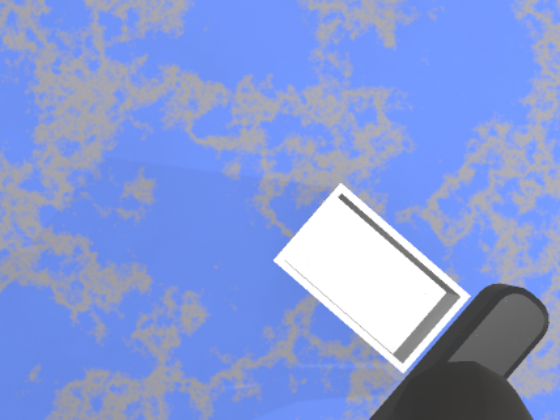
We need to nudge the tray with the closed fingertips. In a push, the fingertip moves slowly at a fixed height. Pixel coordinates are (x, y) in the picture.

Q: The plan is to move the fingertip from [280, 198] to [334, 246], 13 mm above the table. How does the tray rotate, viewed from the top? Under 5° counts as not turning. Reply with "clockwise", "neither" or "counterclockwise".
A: neither
